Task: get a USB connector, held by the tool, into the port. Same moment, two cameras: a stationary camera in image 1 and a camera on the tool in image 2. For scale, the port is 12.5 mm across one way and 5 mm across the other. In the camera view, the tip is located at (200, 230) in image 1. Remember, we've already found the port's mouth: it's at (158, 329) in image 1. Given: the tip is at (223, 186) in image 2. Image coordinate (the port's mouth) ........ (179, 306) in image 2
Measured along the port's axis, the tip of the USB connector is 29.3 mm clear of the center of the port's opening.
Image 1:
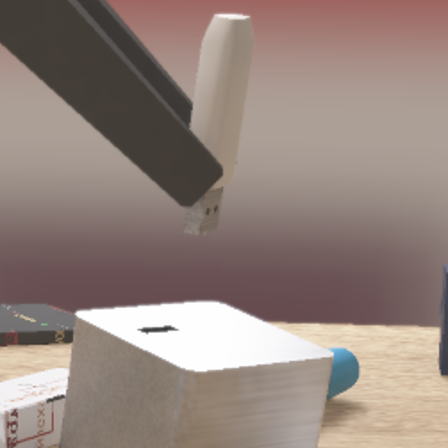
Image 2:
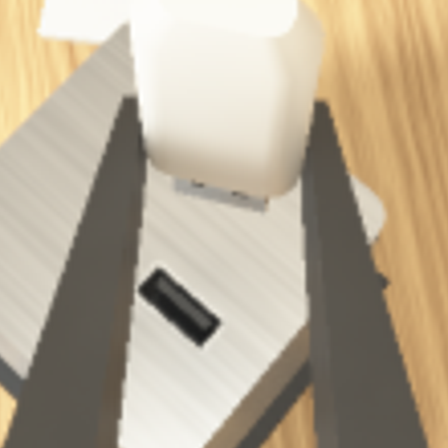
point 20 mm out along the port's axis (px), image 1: (168, 255)
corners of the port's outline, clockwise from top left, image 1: (133, 328), (170, 325), (182, 330), (145, 334)
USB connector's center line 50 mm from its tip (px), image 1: (230, 30)
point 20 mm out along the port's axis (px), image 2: (175, 268)
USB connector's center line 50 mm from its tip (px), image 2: (227, 14)
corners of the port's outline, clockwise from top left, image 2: (158, 264), (223, 322), (200, 350), (134, 291)
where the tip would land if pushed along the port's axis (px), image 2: (221, 252)
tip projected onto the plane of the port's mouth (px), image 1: (183, 340)
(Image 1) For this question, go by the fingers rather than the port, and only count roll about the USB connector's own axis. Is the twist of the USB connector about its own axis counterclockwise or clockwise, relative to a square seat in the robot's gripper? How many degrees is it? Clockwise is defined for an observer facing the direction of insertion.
clockwise, 12°
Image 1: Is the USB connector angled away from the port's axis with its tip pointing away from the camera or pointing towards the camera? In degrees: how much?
0°
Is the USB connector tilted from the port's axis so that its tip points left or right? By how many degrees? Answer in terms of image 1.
0°
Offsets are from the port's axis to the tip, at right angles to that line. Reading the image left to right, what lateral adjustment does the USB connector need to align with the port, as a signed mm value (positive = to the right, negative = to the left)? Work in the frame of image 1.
-7.0 mm
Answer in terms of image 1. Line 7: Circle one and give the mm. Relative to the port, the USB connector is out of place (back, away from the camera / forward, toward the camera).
Forward, toward the camera, 7.0 mm
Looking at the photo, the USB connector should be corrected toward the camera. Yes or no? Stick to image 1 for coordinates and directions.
No
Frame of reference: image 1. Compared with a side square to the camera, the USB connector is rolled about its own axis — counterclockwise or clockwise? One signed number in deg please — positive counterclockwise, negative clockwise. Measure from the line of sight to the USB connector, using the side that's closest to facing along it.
-21
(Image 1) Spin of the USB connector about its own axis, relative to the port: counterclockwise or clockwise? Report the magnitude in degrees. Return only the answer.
counterclockwise, 27°
